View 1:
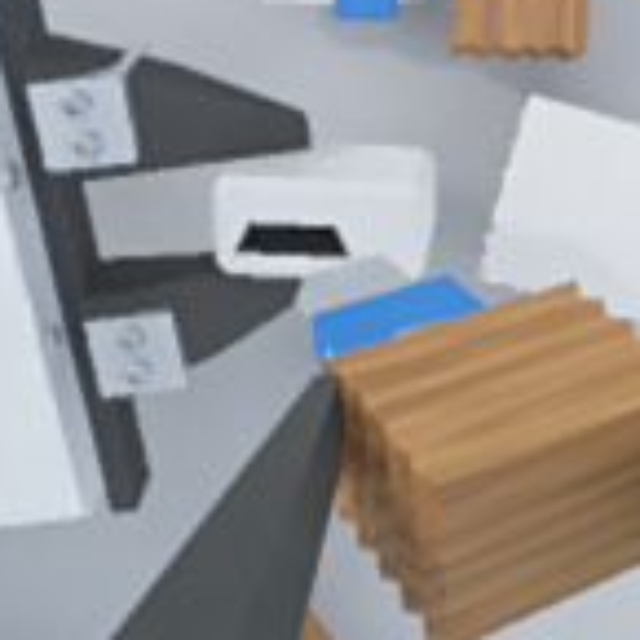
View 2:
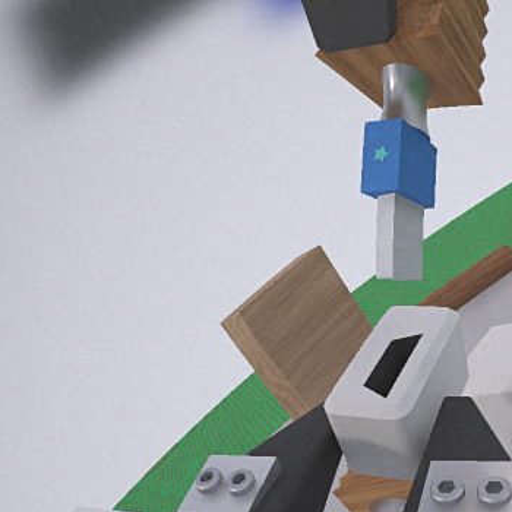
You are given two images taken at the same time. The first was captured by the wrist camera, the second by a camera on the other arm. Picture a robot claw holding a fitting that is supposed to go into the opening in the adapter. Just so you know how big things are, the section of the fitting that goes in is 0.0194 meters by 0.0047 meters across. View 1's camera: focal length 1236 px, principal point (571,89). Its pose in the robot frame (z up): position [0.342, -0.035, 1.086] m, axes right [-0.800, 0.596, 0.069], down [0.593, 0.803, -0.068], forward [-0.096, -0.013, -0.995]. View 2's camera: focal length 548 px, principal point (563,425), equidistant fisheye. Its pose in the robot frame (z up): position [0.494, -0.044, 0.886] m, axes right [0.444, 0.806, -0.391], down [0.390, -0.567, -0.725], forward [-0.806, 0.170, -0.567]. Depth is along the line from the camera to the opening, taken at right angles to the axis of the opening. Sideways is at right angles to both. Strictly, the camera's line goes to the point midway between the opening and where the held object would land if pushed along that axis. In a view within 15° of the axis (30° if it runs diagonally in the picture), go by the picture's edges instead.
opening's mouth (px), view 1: (292,240)
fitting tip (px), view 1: (344,274)
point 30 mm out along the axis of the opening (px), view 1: (254,317)
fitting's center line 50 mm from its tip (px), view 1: (471,404)
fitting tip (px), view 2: (398,279)
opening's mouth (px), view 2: (391,362)
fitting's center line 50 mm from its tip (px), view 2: (409,68)
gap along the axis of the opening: 13.9 mm
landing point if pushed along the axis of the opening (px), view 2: (409,330)
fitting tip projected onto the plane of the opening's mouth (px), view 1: (356,241)
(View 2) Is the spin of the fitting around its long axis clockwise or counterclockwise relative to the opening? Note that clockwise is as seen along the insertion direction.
counterclockwise
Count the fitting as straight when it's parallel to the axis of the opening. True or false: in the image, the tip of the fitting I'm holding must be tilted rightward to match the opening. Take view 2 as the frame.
True
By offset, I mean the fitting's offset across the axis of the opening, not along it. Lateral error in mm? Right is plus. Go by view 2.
5.8 mm
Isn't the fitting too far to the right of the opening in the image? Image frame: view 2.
Yes
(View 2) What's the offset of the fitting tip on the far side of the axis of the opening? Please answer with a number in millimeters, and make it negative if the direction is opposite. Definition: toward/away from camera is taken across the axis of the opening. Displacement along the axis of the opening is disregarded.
+10.8
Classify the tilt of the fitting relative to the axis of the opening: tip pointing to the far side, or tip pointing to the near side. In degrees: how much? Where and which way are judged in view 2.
near side, 28.8 degrees
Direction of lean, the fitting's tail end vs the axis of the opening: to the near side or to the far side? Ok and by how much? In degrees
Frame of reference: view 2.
far side, 28.8 degrees
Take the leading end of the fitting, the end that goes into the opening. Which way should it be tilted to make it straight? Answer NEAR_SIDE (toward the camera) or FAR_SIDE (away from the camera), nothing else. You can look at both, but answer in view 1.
NEAR_SIDE
